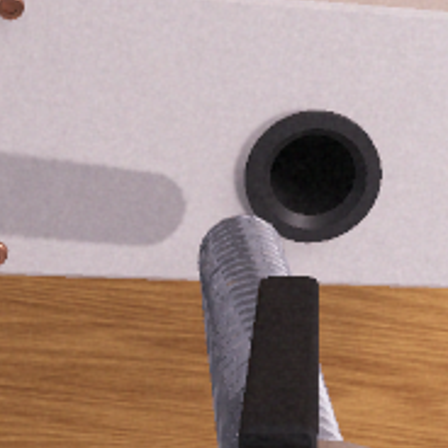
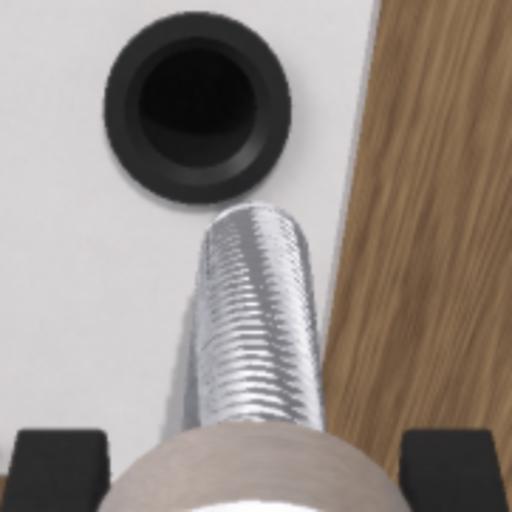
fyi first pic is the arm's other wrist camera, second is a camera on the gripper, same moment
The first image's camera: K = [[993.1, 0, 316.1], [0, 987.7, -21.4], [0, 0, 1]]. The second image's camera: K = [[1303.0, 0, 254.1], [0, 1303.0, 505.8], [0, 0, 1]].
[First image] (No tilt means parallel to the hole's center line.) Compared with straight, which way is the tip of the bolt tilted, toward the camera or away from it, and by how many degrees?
Away from the camera, 3°
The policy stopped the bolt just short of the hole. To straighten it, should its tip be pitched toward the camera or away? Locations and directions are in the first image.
Its tip should be pitched toward the camera.
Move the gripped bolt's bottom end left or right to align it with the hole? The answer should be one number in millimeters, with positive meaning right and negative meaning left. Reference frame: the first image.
17.7
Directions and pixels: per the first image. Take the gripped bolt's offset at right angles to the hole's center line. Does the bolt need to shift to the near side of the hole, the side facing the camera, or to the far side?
near
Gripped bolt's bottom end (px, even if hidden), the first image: [240, 252]
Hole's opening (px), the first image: [314, 179]
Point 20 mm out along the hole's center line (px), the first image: [332, 223]
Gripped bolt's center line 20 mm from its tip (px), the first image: [250, 303]
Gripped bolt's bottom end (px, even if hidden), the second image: [254, 252]
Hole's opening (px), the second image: [198, 113]
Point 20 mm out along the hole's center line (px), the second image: [200, 152]
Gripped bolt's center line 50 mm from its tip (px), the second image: [254, 411]
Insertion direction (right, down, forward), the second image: [-0.05, -0.52, 0.85]
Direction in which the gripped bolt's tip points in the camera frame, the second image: [0.00, -0.52, 0.85]
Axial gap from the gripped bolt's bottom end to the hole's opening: 14.2 mm
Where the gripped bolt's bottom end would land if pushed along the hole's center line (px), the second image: [249, 219]
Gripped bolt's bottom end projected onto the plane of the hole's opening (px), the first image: [233, 219]
